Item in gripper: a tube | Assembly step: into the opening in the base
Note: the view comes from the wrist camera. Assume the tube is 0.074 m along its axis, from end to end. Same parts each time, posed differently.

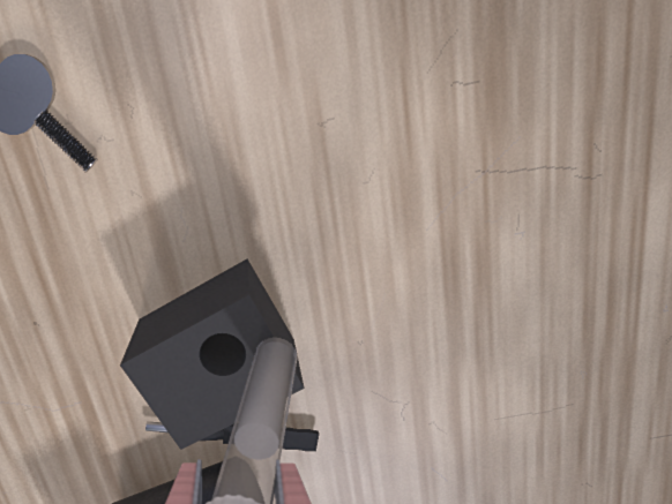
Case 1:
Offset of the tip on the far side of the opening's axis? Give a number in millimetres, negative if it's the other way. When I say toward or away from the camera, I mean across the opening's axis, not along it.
0

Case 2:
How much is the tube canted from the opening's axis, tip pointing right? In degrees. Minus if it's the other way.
9

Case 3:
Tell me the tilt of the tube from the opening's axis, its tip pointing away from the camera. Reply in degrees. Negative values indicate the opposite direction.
-4
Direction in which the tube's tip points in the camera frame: [0.16, -0.50, 0.85]
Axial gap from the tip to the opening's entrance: 1 mm

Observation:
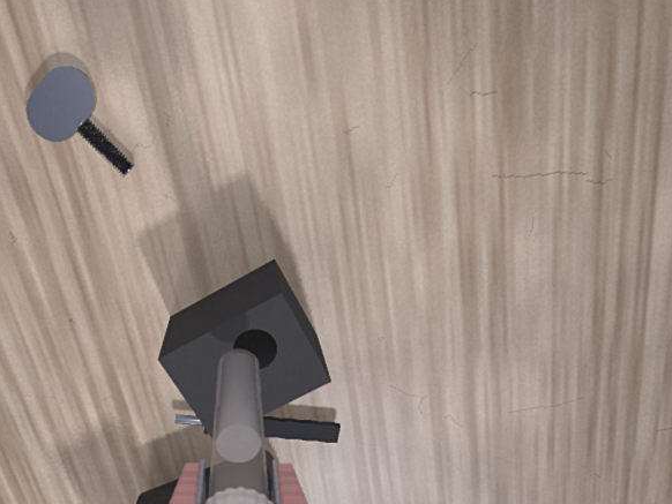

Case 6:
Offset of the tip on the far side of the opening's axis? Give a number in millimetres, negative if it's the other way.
0

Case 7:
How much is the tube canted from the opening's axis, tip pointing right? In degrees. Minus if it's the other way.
0

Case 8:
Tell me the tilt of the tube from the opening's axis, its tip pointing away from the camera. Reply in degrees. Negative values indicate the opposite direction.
0
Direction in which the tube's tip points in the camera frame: [0.00, -0.43, 0.90]
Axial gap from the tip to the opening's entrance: 11 mm
